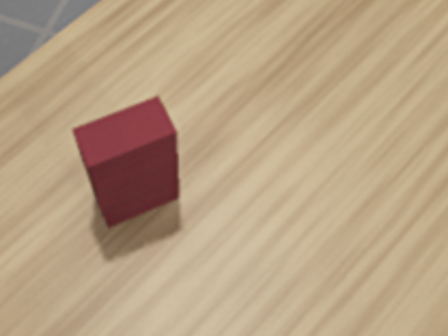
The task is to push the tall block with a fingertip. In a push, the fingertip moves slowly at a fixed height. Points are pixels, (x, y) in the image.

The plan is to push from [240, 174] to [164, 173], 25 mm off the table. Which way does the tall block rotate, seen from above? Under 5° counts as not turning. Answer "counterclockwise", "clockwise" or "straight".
straight
